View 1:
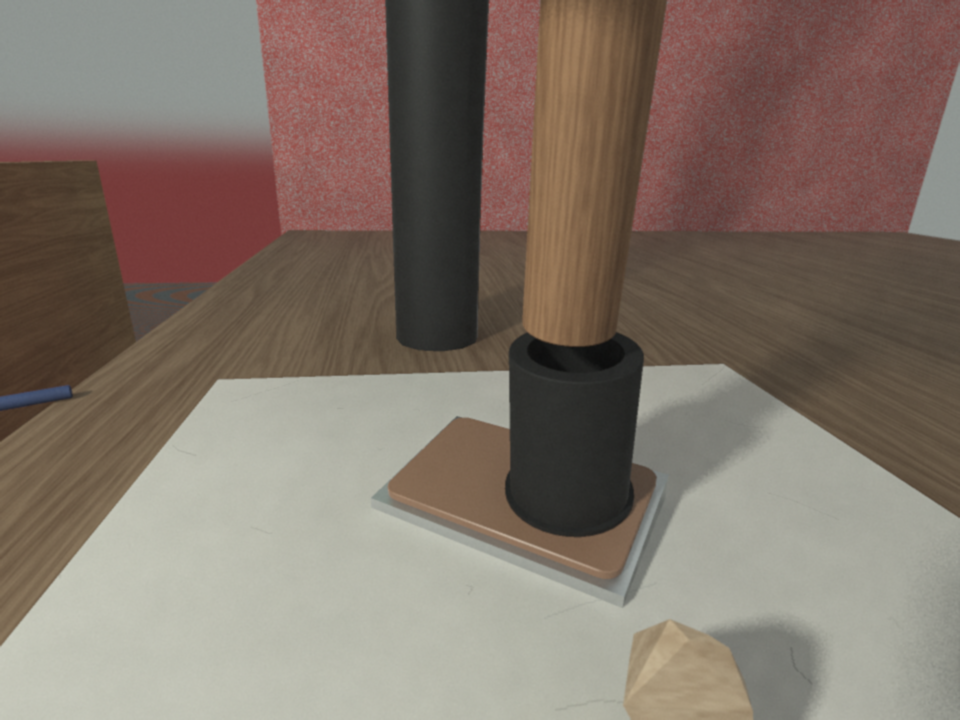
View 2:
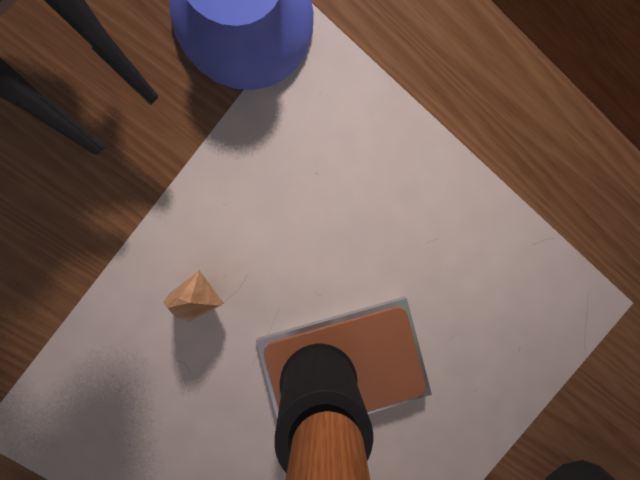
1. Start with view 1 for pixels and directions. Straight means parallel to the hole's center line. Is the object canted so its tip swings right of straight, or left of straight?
Left
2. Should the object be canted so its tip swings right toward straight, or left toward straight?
Right
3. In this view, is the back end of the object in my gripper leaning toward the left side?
No
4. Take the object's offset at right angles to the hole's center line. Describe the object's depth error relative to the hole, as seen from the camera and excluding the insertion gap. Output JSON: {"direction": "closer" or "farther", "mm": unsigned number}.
{"direction": "closer", "mm": 2.0}
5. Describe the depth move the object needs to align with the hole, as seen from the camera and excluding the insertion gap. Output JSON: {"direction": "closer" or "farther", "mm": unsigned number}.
{"direction": "farther", "mm": 2.0}
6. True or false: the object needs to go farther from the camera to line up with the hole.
True
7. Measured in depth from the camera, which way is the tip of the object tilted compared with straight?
Away from the camera
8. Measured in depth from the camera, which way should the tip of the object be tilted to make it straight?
Toward the camera
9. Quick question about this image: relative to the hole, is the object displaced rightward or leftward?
It's displaced leftward.
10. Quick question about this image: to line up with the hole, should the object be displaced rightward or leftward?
It should be displaced rightward.
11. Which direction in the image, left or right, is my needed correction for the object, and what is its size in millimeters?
Right, 2.2 mm
